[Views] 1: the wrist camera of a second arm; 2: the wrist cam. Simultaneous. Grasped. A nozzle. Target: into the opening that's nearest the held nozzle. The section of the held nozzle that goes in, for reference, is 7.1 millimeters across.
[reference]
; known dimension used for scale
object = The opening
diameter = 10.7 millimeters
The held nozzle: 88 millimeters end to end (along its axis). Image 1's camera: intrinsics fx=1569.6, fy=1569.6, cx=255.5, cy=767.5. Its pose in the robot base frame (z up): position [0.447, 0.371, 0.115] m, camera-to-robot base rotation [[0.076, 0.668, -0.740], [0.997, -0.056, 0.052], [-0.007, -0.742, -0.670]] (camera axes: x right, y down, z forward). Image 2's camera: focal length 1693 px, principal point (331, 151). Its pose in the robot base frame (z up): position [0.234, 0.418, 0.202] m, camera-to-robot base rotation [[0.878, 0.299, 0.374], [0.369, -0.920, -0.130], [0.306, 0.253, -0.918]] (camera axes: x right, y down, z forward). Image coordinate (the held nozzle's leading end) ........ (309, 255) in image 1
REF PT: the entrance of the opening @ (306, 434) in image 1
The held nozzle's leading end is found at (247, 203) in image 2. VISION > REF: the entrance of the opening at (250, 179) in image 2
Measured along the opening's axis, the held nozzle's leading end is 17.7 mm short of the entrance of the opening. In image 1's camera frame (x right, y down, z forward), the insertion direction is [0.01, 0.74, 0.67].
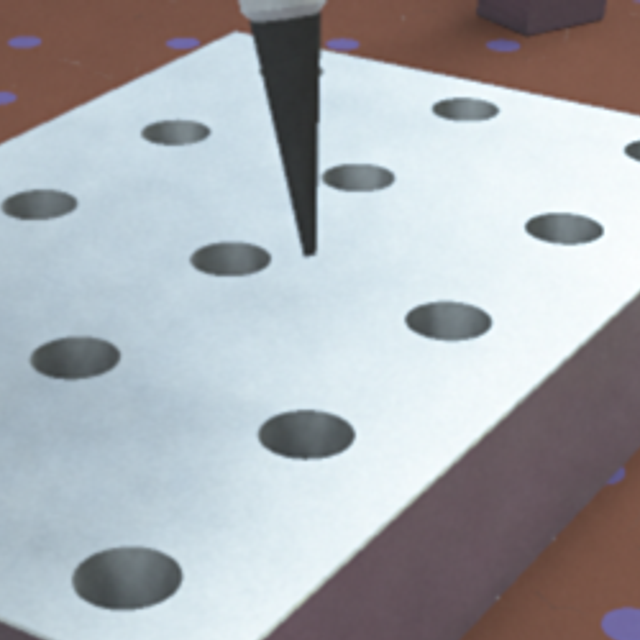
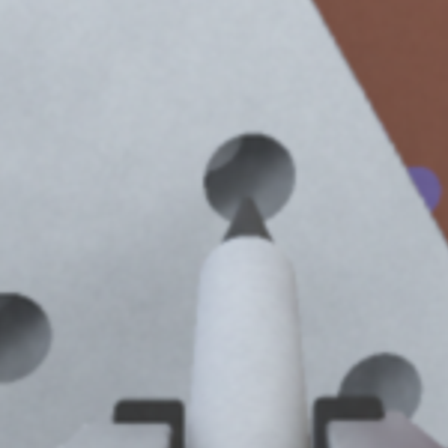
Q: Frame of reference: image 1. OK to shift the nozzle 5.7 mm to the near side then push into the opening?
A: No. Tilt the nozzle's tail end 7° right and 13° to the near side, pivoting on its leading end. Then make that move, and slide it straight in.
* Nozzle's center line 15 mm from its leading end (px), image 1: (293, 99)
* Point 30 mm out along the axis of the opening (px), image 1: (311, 156)
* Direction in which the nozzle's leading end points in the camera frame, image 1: [0.12, 0.87, 0.48]
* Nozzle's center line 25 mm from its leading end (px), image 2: (248, 288)
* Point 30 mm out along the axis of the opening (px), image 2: (332, 263)
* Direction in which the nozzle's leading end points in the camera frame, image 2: [-0.05, -0.26, 0.96]
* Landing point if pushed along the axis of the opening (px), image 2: (205, 158)
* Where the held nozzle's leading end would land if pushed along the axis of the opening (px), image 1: (307, 408)
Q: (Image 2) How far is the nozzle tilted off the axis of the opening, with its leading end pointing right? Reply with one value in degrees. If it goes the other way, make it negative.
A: 15
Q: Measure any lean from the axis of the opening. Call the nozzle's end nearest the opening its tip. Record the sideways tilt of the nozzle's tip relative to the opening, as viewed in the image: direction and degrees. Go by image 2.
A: Right, 15°
